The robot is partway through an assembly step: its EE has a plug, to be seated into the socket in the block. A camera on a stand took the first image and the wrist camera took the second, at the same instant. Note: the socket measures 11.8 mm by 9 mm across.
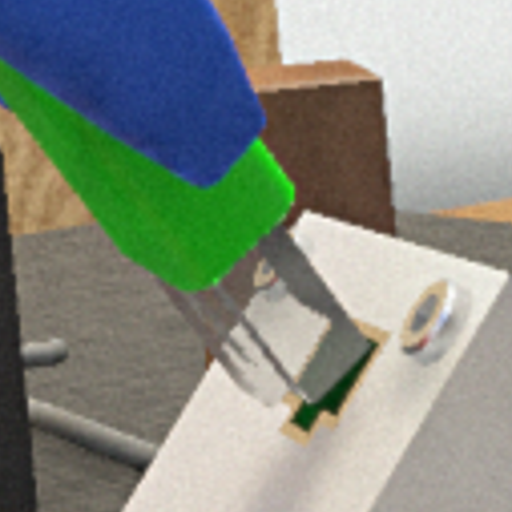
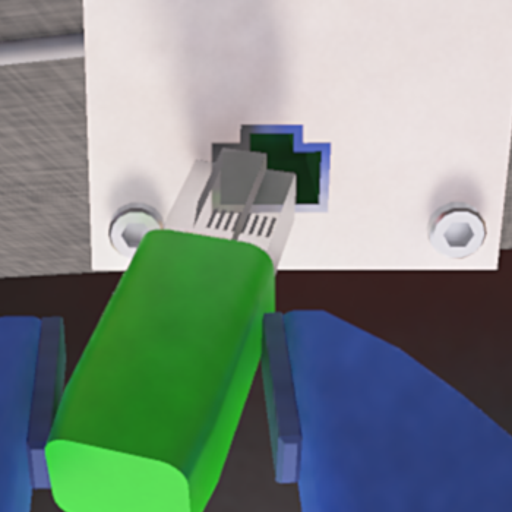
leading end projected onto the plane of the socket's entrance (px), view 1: [345, 378]
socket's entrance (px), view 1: [334, 368]
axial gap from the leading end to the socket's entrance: 4.1 mm
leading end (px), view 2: [245, 188]
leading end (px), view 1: [304, 353]
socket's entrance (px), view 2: [270, 178]

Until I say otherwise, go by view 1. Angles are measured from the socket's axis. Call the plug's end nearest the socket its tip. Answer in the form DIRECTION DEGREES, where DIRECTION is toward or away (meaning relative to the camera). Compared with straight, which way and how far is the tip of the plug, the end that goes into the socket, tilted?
away 17.4

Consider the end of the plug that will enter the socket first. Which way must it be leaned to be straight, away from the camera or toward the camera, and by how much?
Toward the camera, 17.4°
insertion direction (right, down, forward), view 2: [0.00, -0.36, 0.93]
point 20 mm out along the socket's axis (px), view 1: [133, 242]

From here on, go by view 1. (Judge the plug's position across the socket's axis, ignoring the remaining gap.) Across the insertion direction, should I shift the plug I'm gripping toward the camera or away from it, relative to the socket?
I should shift it away from the camera.
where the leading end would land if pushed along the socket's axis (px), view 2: [243, 175]
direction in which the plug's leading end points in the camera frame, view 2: [0.30, -0.59, 0.75]
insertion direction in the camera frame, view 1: [0.81, 0.53, 0.26]
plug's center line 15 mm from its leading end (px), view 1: [209, 224]
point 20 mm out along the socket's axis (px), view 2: [285, 250]
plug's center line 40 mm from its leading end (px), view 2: [129, 464]

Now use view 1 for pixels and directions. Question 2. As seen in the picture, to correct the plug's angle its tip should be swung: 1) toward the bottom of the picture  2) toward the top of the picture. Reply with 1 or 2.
2

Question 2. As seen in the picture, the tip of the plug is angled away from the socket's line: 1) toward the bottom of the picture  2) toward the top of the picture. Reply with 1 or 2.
1

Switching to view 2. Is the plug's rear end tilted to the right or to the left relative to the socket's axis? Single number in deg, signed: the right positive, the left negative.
-20.2

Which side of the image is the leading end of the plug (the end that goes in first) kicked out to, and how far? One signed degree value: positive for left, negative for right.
-20.2°

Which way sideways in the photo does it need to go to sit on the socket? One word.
right

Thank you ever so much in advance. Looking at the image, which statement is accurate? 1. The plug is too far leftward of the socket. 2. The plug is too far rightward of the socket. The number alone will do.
1
